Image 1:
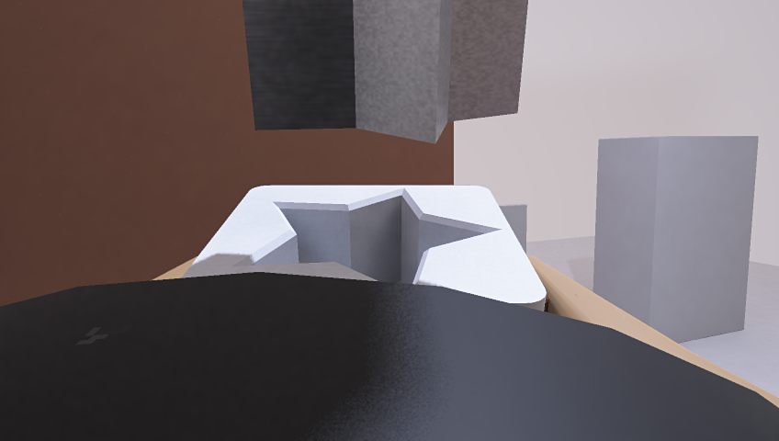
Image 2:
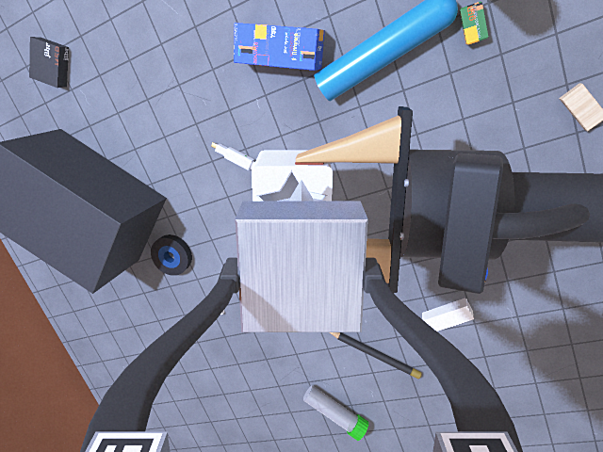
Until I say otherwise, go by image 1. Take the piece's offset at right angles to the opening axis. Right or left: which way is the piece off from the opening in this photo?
It's off to the right.

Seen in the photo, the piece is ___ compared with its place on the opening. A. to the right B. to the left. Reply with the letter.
A

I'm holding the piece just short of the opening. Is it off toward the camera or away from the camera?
It's off toward the camera.
